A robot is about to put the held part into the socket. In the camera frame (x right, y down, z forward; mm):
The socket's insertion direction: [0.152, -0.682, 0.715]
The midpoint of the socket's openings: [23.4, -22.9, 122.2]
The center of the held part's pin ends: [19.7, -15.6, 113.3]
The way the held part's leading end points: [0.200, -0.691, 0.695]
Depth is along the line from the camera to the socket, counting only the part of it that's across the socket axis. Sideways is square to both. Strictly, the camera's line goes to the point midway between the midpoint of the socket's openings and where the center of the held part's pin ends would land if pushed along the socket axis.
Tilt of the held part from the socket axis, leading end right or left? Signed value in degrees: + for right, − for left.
3
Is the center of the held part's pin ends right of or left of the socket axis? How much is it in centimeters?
0.18 cm left
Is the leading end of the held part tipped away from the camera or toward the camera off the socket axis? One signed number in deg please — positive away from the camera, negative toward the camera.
-1
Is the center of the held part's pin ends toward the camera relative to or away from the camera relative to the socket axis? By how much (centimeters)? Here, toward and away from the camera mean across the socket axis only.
0.11 cm toward
